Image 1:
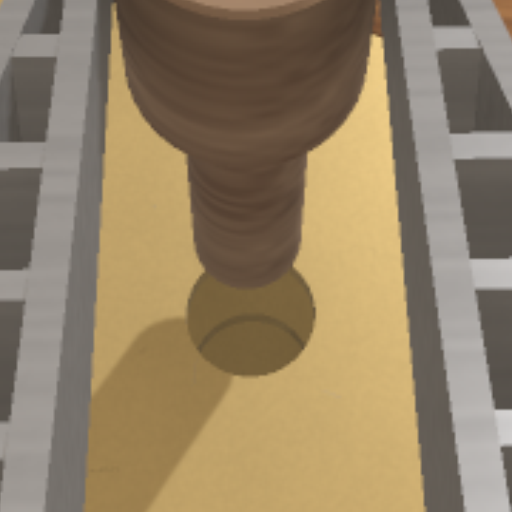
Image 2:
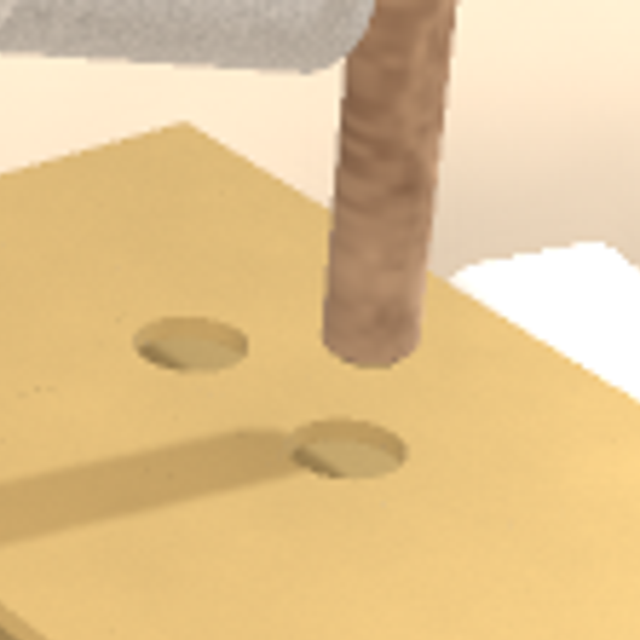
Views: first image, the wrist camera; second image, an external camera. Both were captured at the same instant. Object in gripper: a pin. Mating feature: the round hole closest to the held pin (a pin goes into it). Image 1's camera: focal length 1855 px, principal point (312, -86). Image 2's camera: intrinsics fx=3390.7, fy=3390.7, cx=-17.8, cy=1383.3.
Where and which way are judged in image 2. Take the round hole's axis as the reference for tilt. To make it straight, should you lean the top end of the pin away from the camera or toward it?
away
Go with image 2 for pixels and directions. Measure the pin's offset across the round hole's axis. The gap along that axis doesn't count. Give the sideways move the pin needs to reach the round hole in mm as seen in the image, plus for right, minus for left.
-1 mm
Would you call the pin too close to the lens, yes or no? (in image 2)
No
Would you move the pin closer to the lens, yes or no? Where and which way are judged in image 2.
Yes
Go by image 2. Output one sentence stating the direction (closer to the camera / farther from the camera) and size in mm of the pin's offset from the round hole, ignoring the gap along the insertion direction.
The pin is 4 mm farther from the camera.
